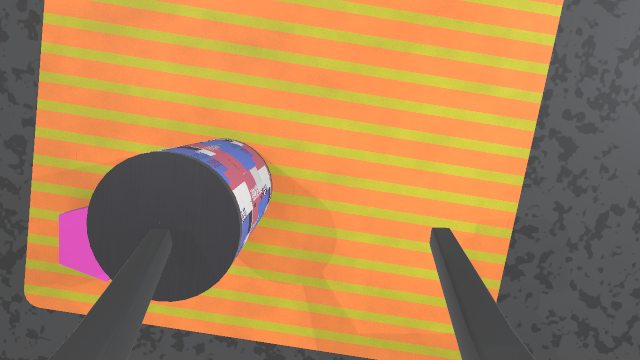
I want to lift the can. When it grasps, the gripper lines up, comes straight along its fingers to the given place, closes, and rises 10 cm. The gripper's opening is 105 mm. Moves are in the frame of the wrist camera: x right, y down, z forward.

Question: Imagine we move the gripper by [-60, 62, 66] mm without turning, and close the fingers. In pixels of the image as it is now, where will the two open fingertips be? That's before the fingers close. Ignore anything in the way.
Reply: [101, 334] and [291, 333]

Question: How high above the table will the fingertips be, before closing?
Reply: 76 mm

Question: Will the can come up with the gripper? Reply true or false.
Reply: false

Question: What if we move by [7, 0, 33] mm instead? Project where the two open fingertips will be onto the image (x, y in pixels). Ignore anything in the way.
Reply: [208, 228] and [428, 226]

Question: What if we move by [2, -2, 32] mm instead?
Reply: [196, 225] and [417, 223]

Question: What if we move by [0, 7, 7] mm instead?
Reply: [176, 250] and [426, 248]

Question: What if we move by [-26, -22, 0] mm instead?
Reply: [107, 181] and [366, 180]
